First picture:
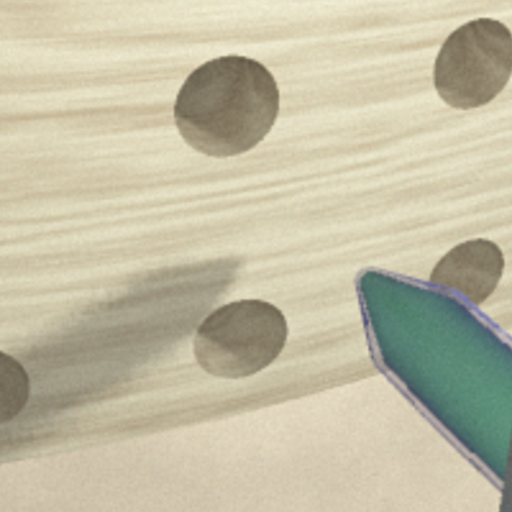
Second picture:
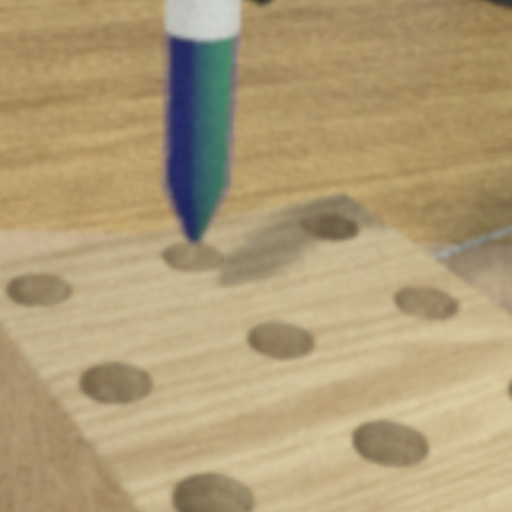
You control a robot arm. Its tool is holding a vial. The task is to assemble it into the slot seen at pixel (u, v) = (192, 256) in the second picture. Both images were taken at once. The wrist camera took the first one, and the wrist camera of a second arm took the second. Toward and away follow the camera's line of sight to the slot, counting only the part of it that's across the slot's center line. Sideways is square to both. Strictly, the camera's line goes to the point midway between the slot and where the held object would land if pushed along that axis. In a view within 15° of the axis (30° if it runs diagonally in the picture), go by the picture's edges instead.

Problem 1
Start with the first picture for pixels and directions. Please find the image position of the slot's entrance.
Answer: (241, 339)
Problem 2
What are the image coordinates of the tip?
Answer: (366, 277)
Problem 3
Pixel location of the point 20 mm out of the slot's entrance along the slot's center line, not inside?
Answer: (305, 421)
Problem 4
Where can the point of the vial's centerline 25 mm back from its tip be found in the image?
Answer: (479, 388)
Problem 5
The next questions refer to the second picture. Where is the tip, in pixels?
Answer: (193, 241)
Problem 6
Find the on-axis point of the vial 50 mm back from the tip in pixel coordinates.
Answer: (202, 13)
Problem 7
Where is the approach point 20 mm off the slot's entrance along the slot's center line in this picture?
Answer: (198, 180)
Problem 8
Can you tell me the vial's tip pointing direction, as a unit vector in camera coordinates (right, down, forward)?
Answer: [-0.03, 0.86, 0.50]
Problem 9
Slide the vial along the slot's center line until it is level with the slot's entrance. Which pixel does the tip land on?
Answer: (189, 306)
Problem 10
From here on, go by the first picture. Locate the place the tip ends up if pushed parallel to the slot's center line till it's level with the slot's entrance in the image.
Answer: (308, 218)
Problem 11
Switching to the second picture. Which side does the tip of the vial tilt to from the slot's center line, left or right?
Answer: Right
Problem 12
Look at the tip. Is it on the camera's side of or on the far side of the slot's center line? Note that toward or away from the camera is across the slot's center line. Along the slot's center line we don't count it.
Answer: Camera's side
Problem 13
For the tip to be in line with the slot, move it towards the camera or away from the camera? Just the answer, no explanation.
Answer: Away
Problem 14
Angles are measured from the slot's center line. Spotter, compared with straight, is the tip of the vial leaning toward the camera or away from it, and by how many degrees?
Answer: Toward the camera, 2°
